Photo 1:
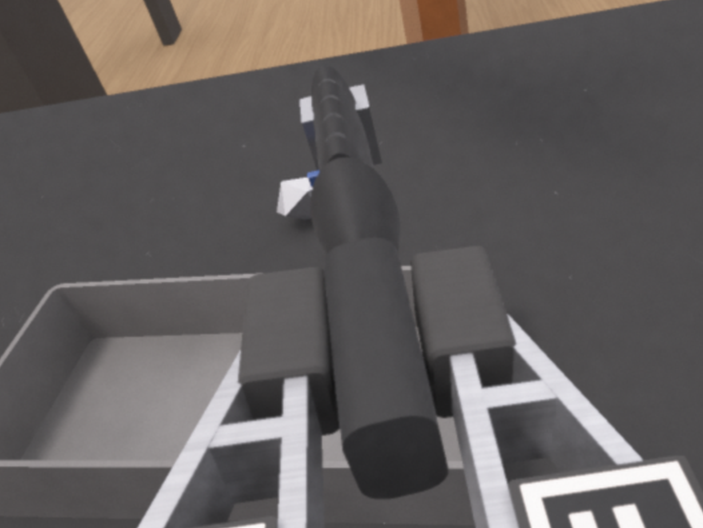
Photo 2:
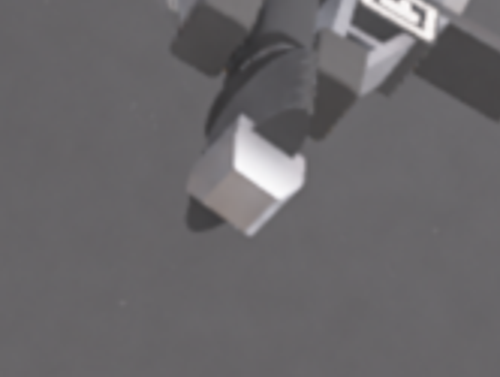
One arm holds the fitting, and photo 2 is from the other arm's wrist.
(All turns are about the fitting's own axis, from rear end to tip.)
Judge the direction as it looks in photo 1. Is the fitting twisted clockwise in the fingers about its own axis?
No
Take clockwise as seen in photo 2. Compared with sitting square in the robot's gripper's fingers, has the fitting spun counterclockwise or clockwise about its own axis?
Clockwise
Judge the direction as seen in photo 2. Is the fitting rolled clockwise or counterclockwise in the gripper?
Clockwise
